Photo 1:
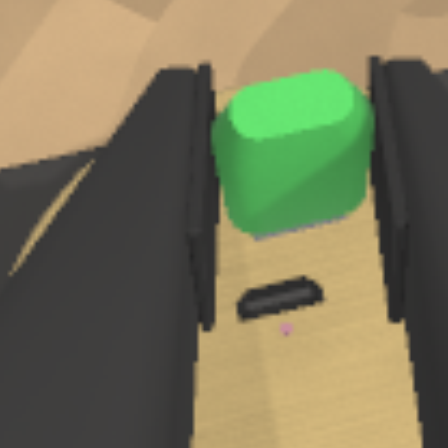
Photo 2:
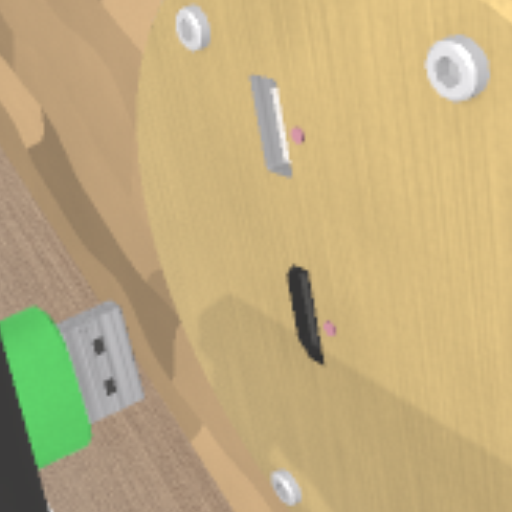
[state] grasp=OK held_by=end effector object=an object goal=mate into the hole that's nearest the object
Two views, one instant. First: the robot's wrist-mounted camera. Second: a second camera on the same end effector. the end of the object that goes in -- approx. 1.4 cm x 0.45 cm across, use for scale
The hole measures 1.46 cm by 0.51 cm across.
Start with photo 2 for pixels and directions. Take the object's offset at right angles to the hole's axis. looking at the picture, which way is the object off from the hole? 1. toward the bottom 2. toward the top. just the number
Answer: 2
